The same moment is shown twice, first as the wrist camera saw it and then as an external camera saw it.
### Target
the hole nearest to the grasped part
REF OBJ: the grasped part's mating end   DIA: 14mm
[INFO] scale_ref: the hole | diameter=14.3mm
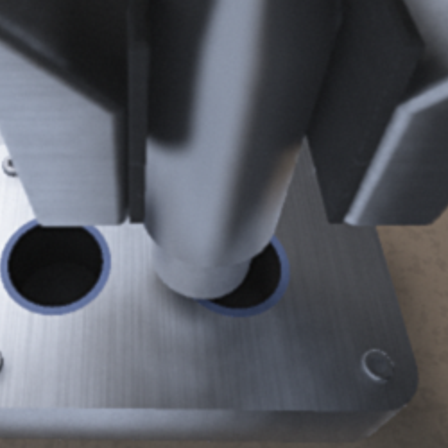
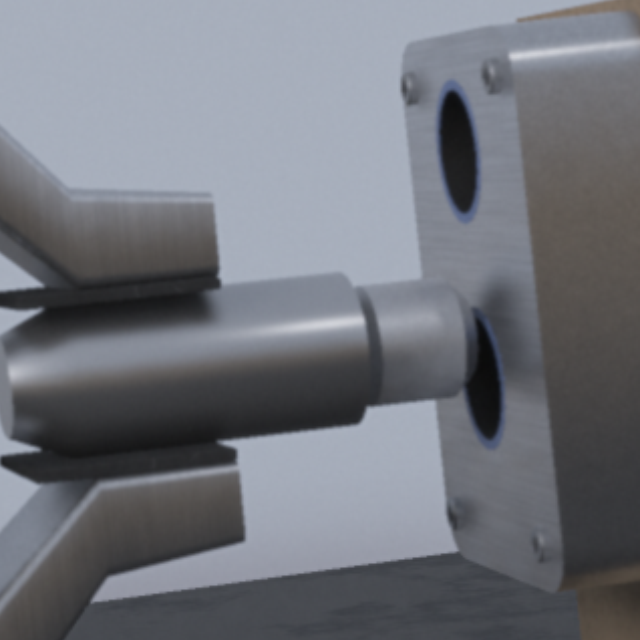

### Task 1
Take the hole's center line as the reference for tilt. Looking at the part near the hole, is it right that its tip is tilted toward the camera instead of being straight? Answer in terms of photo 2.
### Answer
No
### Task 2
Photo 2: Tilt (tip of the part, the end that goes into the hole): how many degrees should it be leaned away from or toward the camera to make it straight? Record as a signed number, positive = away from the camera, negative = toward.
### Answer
-2°
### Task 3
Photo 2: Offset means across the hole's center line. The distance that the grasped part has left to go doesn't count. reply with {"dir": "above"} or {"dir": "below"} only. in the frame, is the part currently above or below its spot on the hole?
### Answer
{"dir": "above"}
